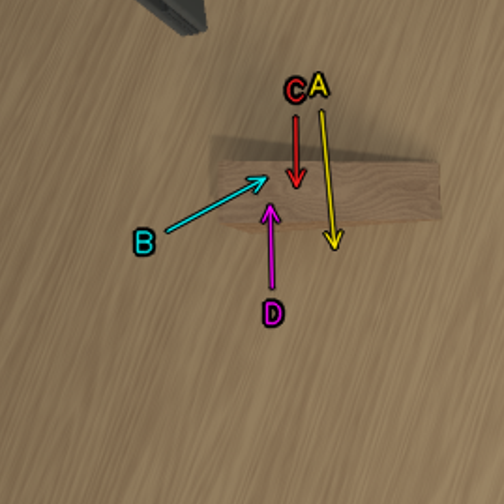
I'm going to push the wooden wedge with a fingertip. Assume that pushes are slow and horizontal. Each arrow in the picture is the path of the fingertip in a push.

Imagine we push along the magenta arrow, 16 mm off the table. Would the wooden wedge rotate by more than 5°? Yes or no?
Yes
